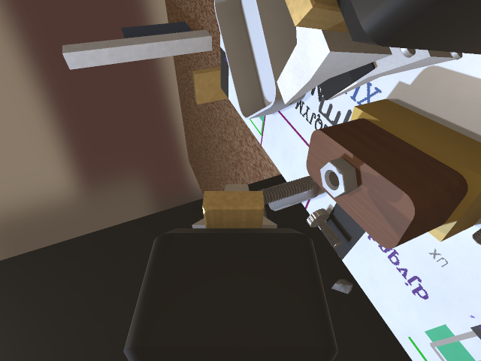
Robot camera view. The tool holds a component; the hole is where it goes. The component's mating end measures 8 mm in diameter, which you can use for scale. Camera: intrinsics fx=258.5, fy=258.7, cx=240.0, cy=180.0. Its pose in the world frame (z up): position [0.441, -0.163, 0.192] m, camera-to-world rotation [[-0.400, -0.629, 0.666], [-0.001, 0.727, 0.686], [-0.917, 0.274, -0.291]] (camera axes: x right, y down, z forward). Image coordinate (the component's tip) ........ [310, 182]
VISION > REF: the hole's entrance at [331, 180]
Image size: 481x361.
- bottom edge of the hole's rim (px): [334, 187]
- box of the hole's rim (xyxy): [326, 172, 337, 187]
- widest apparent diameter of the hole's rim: 15 px
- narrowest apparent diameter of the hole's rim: 9 px
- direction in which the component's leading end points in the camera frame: [0.92, -0.26, 0.28]
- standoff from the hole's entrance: 1.5 cm
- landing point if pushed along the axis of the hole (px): [333, 175]
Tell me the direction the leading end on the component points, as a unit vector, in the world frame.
[-0.02, 0.01, -1.00]
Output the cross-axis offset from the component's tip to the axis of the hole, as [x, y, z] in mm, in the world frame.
[0.1, 3.8, 0.0]
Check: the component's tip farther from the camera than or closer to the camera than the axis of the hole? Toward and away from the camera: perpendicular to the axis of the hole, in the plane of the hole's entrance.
closer
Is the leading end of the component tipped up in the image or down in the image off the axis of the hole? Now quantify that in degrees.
1.2 degrees down
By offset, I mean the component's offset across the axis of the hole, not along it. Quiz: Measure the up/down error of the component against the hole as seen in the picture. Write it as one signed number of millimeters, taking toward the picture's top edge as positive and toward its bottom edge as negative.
+2 mm
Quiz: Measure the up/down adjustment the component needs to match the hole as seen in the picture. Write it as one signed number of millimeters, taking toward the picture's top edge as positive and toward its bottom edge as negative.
-2 mm
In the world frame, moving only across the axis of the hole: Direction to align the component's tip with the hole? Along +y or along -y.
+y
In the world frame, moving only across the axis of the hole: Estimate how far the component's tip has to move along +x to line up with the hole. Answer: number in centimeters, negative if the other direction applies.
0.0
